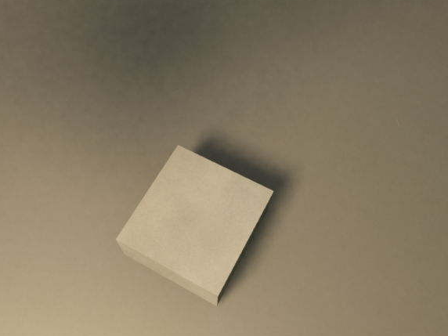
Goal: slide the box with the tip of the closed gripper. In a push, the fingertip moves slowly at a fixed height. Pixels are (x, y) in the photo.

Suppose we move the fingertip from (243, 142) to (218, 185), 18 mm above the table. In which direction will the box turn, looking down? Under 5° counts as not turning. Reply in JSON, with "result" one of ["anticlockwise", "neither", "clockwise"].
{"result": "neither"}

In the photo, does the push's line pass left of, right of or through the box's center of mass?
Through it

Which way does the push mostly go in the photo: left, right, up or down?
down
